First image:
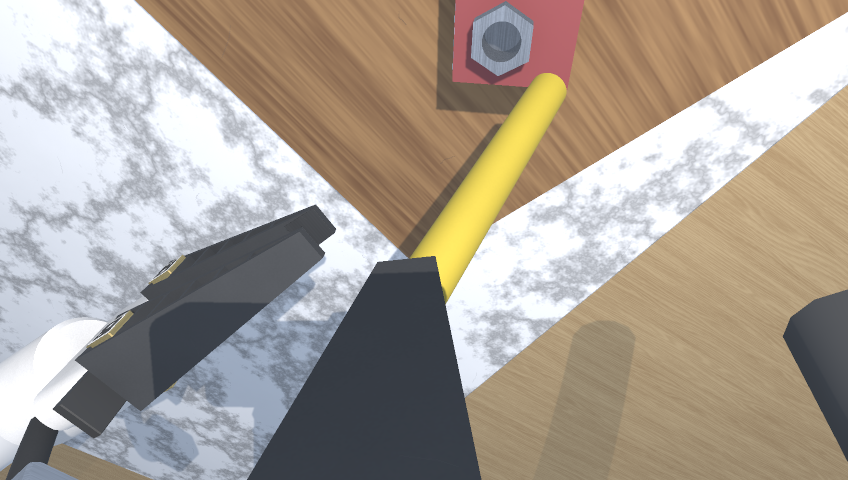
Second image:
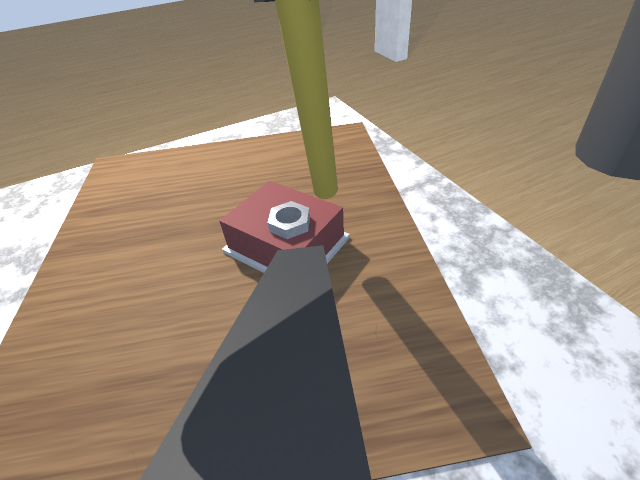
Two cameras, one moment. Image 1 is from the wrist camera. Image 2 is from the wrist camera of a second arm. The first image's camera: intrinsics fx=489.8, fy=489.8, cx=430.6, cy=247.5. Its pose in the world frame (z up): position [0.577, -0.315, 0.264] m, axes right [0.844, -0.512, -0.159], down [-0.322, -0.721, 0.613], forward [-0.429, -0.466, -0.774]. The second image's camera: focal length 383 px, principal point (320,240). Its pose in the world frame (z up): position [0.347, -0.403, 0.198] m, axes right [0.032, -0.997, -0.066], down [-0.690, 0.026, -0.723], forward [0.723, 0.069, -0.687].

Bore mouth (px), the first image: (501,42)
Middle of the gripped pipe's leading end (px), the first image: (548,90)
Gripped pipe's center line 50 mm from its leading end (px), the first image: (507,154)
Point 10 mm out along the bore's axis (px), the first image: (500,49)
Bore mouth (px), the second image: (288,215)
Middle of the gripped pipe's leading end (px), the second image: (325,188)
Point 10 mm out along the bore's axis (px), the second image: (286,202)
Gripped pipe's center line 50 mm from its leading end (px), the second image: (317,135)
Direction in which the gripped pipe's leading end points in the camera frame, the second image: [0.10, 0.45, 0.89]
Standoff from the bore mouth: 12.3 mm
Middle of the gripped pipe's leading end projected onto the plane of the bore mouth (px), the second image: (326,203)
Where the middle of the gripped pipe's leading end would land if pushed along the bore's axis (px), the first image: (547,80)
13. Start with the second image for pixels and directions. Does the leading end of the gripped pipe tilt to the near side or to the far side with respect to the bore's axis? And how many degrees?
Far side, 19°
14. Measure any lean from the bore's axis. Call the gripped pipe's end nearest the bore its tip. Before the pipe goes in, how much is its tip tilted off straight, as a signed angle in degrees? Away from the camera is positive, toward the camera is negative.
+19°
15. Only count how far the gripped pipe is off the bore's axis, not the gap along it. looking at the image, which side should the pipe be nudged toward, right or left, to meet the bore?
left
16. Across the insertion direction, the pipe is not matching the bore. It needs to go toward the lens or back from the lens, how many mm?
Toward the lens, 7.5 mm.
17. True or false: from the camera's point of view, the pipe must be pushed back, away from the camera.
False
